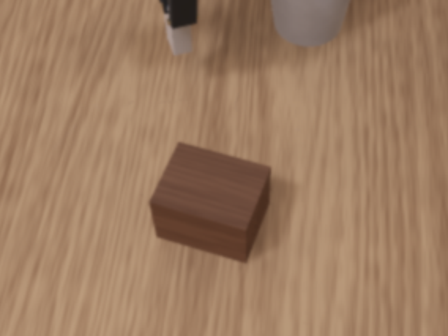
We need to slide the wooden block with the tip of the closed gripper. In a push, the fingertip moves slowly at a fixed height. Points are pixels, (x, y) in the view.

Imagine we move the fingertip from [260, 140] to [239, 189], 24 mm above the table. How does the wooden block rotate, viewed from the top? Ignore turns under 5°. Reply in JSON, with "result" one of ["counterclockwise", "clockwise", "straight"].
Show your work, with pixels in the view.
In the view, it goes mostly down.
The center of mass is at [212, 202].
The push's line passes right of the center of mass.
Pushing down, right of the center of mass, turns it clockwise.
Answer: {"result": "clockwise"}
